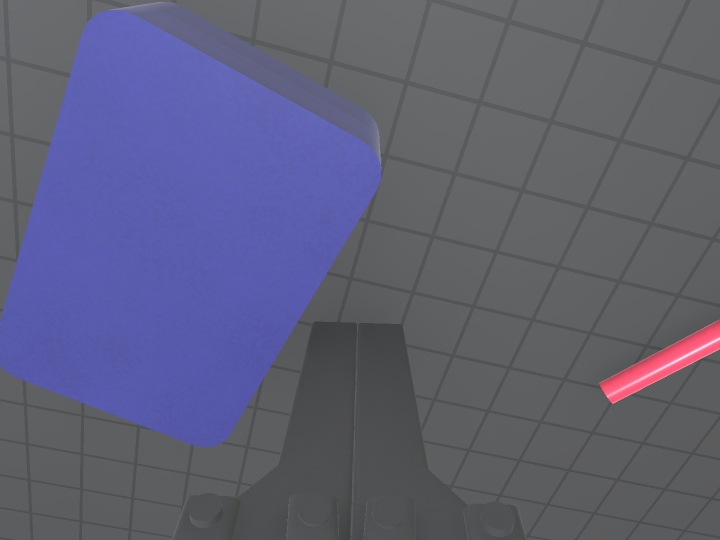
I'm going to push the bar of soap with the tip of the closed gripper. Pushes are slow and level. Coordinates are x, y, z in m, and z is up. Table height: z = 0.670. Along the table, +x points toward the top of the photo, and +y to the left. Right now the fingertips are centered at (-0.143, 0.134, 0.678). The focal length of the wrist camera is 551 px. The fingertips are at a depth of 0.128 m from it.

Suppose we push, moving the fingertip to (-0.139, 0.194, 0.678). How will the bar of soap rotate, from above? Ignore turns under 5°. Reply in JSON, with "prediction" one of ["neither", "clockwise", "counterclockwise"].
{"prediction": "clockwise"}
